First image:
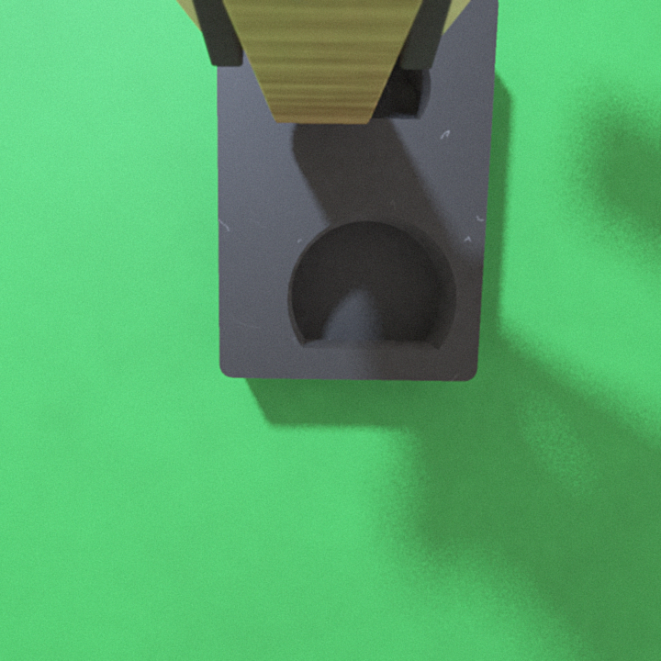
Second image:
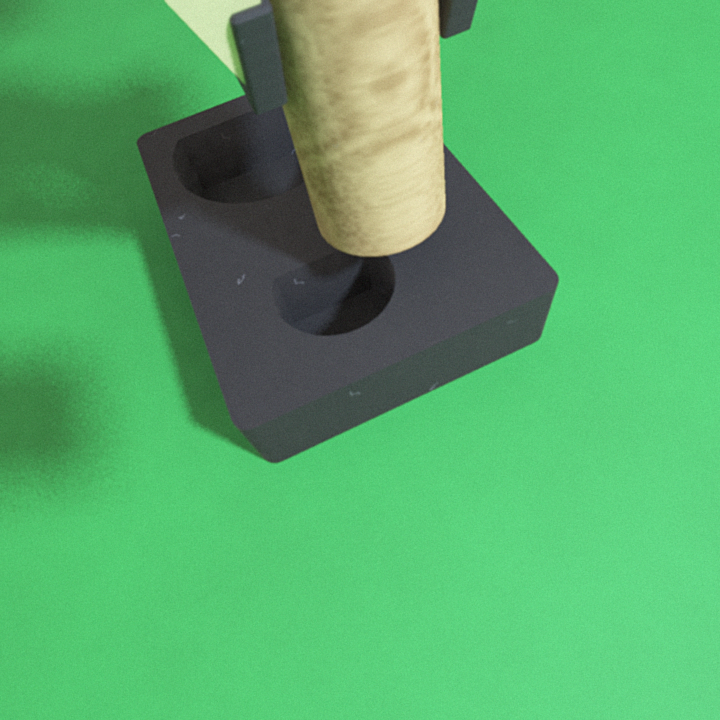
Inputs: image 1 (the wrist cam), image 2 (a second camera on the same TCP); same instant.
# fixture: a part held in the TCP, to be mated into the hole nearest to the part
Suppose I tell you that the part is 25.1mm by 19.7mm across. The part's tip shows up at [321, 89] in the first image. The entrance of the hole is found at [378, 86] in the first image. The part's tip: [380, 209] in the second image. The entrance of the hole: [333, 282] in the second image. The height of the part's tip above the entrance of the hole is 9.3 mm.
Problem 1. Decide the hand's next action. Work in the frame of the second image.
Tilt the part's tail end 5 degrees toward the camera, pivoting on its tip. Move the part 12.1 mm left and 7.9 mm toward the camera. Then guide it straight in.
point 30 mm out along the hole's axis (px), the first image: [398, 22]
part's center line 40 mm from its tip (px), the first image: [322, 7]
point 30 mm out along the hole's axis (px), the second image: [299, 162]
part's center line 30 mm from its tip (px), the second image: [353, 50]
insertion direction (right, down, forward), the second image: [0.13, 0.49, 0.86]
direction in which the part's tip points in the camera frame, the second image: [0.16, 0.56, 0.82]
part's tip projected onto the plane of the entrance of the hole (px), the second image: [384, 242]
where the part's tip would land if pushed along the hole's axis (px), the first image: [321, 103]
